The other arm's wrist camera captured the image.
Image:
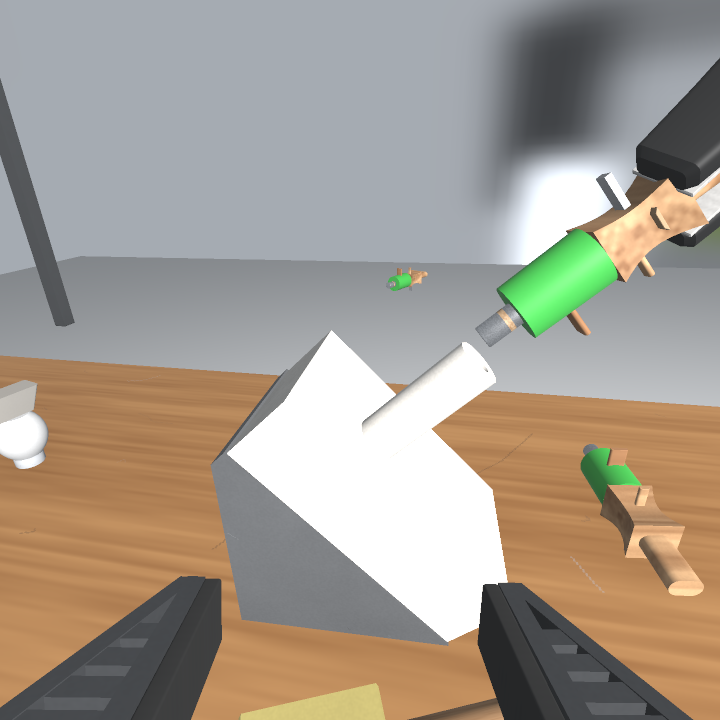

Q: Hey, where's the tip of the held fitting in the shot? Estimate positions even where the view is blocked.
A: (482, 338)
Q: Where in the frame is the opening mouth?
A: (480, 361)
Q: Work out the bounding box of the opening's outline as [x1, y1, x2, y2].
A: [471, 351, 488, 371]
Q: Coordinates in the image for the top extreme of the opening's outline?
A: (471, 351)
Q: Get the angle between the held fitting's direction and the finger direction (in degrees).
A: 8 degrees
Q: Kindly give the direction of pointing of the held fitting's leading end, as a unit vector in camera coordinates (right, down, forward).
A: [-0.77, 0.60, 0.22]
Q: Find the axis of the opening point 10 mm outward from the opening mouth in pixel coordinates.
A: (511, 337)
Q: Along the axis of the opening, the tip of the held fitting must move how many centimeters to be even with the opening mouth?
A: 0.39 cm
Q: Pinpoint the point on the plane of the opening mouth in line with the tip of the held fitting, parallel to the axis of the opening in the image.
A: (470, 346)
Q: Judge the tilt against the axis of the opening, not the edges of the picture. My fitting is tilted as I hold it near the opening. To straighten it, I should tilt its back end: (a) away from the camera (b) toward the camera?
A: b
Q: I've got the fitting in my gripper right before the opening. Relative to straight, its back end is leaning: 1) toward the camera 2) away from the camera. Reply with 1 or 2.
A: 2
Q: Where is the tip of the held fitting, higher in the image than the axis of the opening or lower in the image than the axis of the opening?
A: Higher
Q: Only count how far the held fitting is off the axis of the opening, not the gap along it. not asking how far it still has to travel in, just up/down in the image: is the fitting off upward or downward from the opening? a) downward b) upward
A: b
